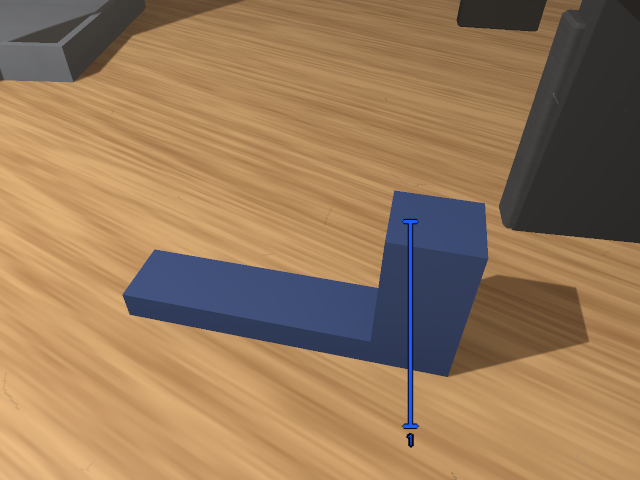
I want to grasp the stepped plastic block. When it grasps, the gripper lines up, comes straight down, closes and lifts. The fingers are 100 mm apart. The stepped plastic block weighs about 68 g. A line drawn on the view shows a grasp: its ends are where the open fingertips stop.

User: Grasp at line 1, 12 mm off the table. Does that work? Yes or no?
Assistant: Yes
